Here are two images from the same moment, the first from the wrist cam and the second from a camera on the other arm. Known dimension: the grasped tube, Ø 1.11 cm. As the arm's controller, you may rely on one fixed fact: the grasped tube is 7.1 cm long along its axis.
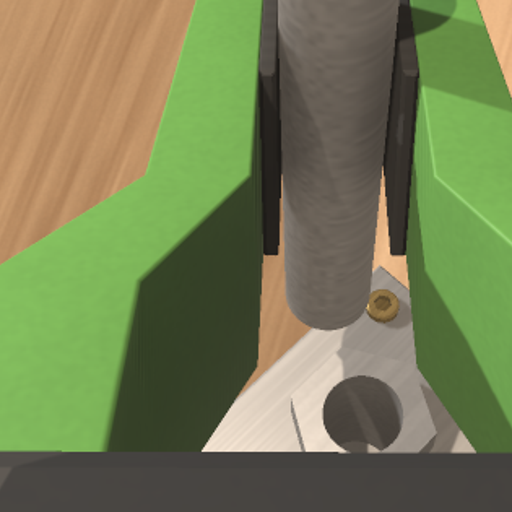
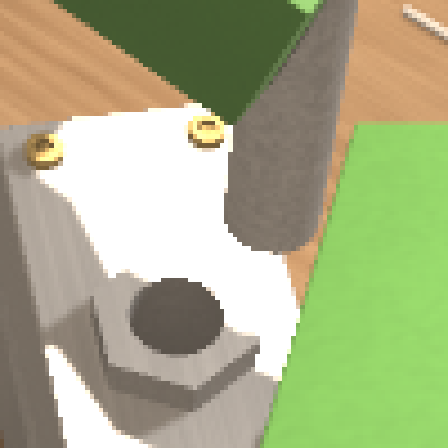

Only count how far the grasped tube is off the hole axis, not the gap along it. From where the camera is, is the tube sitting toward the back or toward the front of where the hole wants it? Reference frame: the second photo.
back

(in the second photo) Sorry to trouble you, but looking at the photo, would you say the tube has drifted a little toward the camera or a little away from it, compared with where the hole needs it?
away

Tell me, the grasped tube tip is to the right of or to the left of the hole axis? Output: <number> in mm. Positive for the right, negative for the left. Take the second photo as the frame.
9.6

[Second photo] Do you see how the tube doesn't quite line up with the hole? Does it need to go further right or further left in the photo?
It needs to go further left.
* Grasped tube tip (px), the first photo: (327, 291)
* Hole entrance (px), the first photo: (362, 414)
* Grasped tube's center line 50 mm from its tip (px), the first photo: (336, 46)
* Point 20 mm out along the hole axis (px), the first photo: (369, 354)
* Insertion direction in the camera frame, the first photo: [-0.01, 0.62, 0.78]
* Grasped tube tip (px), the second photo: (271, 214)
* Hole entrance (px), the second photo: (176, 316)
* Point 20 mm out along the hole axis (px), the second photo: (185, 219)
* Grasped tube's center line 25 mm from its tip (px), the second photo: (292, 75)
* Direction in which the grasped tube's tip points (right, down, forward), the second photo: [-0.20, 0.56, 0.81]
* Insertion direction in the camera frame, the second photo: [-0.20, 0.56, 0.81]
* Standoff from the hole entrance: 21.5 mm
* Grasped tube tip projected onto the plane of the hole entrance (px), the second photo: (256, 318)
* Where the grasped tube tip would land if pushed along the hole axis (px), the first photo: (325, 360)

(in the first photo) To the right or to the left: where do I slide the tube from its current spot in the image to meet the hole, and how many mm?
To the right, 6.0 mm

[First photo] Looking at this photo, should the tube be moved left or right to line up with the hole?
It should be moved right.
